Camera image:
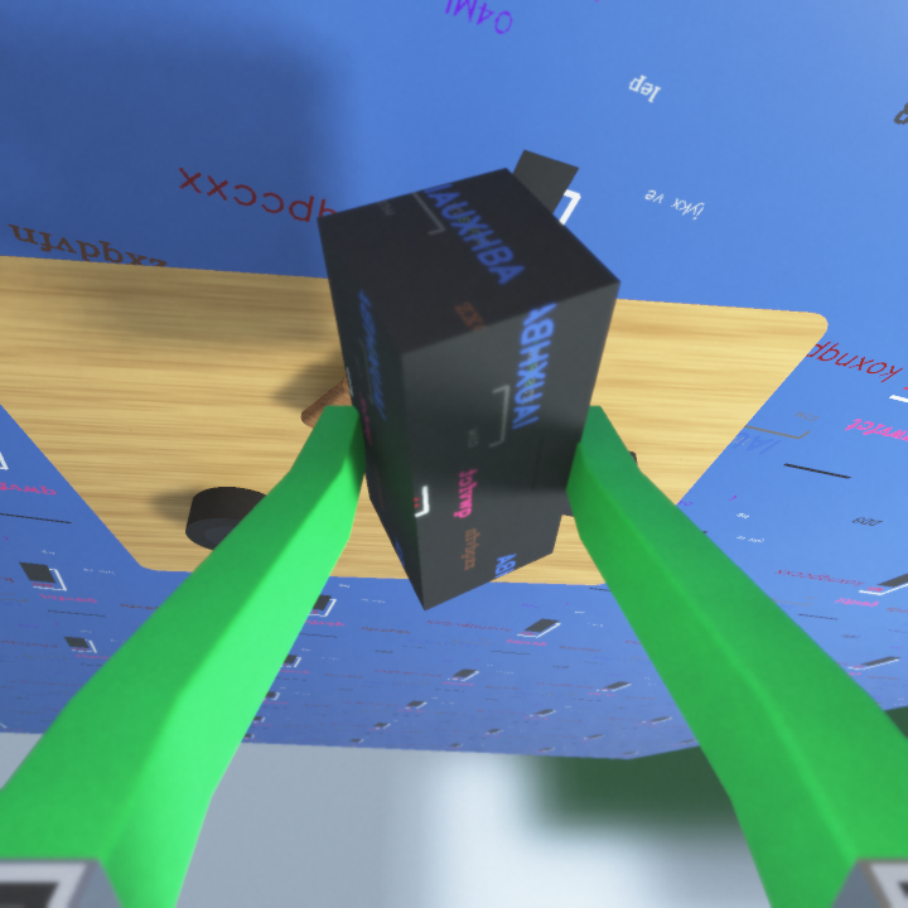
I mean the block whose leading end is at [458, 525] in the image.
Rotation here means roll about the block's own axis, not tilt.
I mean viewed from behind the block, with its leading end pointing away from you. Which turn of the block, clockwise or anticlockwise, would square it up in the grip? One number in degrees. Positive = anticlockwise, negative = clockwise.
-26
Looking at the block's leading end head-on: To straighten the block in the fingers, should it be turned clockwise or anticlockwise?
Anticlockwise
